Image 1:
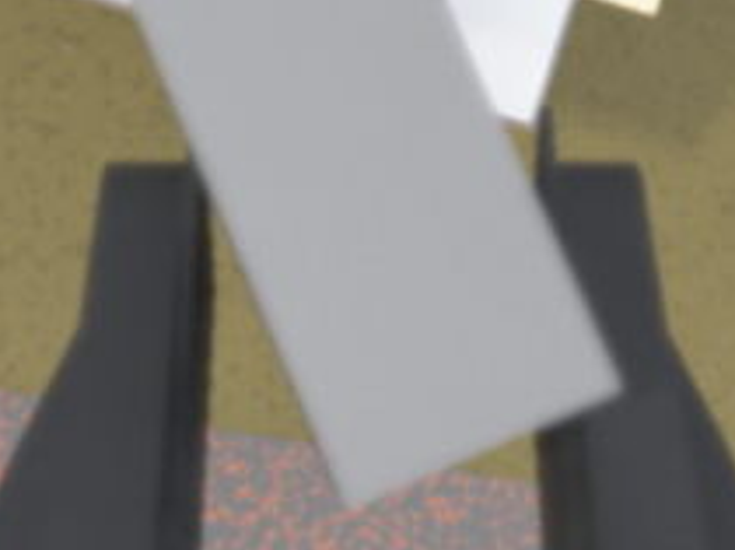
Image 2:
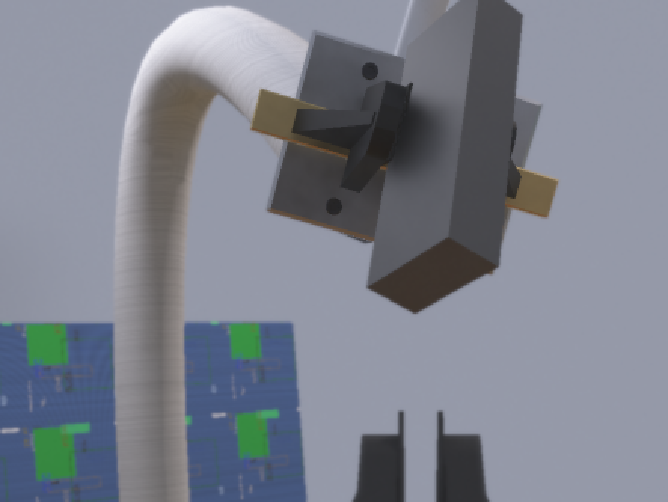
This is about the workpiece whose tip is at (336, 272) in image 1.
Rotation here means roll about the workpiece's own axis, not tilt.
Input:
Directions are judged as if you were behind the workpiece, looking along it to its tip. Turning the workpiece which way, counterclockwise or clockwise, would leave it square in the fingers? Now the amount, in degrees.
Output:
Clockwise, 24°

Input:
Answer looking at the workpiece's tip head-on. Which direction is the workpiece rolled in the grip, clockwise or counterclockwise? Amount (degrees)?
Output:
Clockwise, 24°
